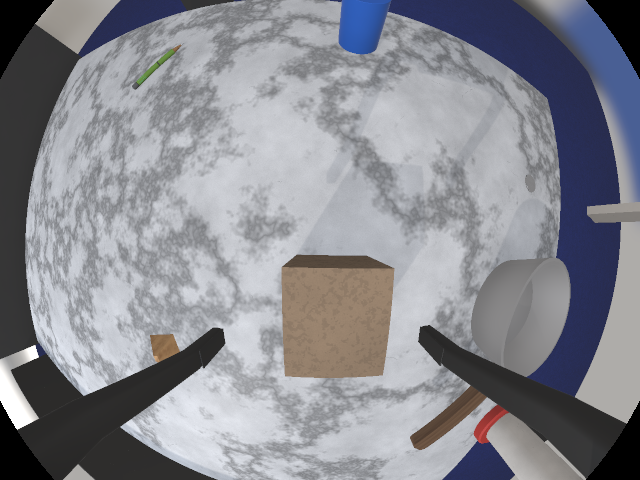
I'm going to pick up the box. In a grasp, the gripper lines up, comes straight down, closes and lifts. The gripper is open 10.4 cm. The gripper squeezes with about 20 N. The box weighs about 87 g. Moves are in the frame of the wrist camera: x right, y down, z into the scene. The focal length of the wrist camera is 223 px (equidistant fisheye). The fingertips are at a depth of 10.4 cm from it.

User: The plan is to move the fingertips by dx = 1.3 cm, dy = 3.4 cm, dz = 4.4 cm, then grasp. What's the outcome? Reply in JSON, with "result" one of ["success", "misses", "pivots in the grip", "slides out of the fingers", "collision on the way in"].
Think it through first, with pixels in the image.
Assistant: Open fingertips: [268, 354] and [405, 349]
Their height above the table: 5.1 cm
Way in: clear.
The fingers overlap it by 2.6 cm from their tips.
Width at the pads: 6.2 cm
Once gripped, the pads press on it head-on.
Weight: about 87 g
Center of mass: [333, 308], 3.5 cm horizontally from the middle of where it's gripped
The pads can hold that.
Answer: {"result": "success"}
